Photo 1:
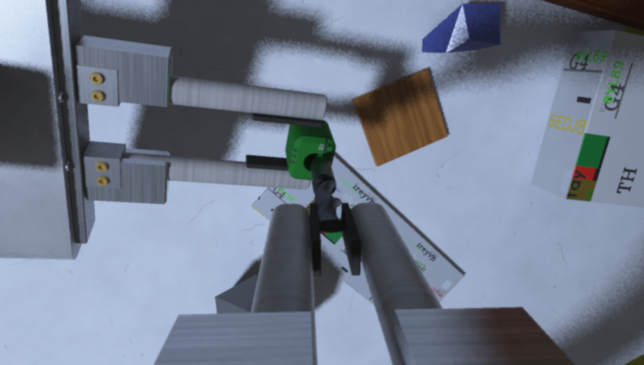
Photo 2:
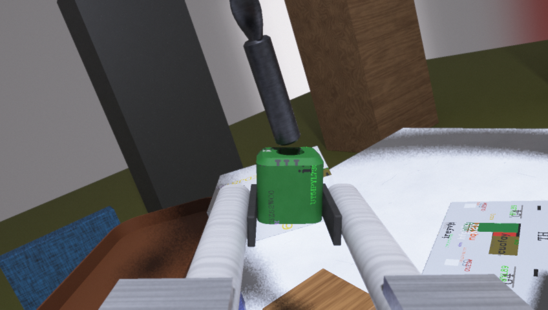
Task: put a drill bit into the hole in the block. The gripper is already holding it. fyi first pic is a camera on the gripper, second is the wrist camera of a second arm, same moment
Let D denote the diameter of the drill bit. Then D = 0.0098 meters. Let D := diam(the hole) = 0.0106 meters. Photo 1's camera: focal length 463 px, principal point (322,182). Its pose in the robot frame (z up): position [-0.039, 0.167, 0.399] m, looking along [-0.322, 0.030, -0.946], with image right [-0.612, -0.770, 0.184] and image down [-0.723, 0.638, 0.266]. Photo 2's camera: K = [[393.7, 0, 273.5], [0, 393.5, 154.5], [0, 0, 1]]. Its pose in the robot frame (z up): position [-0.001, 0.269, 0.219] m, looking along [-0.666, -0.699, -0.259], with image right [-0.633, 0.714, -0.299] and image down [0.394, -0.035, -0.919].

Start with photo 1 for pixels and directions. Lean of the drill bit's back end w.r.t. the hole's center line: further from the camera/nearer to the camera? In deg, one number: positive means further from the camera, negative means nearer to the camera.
-20

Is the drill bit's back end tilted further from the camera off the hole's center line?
no

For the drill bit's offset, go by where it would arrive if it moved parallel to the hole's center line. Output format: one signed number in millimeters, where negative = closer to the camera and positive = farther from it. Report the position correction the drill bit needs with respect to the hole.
-0.7

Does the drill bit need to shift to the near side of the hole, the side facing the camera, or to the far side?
near

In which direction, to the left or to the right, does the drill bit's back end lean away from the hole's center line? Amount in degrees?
left, 1 degree

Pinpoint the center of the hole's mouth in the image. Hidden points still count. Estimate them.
(314,162)

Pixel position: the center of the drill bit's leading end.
(320,166)

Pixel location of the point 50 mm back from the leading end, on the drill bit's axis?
(325,193)

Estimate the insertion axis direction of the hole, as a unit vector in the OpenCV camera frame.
[-0.15, -0.54, 0.83]

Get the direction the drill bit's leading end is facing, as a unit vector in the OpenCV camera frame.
[-0.04, -0.24, 0.97]

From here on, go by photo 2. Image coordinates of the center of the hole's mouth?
(290,151)

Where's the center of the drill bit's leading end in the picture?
(288,140)

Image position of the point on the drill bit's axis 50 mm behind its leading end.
(245,6)

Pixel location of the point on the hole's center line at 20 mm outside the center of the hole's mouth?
(290,98)

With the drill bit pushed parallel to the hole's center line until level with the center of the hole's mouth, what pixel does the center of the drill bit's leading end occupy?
(288,150)

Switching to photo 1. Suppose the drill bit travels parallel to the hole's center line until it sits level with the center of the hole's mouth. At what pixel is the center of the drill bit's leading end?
(319,162)
